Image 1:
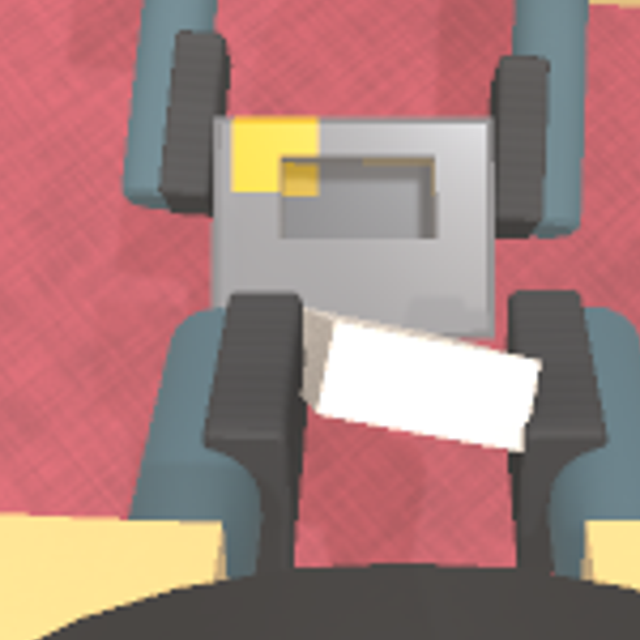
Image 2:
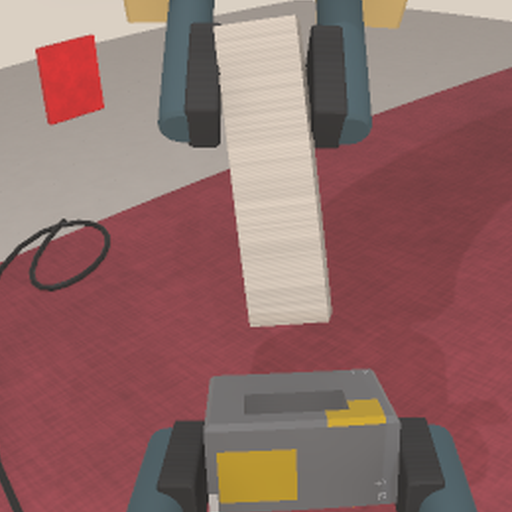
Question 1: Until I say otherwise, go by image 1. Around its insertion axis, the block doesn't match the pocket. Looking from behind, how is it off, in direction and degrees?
Clockwise by 12°
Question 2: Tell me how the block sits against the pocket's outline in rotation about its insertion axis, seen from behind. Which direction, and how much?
Clockwise, 12 degrees
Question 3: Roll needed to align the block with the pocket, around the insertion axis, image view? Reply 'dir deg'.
ccw 12
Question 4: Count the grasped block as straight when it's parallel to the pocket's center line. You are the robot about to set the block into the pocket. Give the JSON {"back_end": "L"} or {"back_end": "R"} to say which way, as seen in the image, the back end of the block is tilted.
{"back_end": "R"}
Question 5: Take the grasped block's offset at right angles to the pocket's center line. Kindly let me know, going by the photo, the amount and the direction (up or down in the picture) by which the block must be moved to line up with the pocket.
Up, 18 mm
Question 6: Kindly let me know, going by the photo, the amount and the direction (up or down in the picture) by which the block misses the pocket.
Down, 18 mm
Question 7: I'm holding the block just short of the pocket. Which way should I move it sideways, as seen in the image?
Right.
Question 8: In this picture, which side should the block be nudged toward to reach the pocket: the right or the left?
It should be nudged toward the right.
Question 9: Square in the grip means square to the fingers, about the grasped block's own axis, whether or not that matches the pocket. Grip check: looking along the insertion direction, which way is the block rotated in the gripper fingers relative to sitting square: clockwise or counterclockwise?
Clockwise
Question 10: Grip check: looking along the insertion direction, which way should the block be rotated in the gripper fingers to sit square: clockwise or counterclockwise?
Counterclockwise
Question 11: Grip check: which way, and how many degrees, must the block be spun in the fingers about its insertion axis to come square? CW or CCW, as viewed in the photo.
CCW 12°
